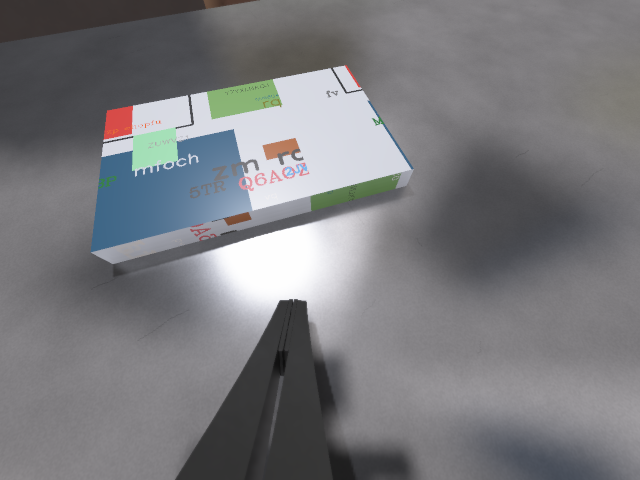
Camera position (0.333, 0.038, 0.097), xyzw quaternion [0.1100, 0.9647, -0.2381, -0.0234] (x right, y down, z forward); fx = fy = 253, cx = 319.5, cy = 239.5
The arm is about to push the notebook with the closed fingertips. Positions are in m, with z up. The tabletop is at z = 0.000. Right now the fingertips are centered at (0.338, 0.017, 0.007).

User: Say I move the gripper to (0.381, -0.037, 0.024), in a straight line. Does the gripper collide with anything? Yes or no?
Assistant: No

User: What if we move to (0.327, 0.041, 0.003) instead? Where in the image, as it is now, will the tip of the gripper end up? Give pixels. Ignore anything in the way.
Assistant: (341, 378)
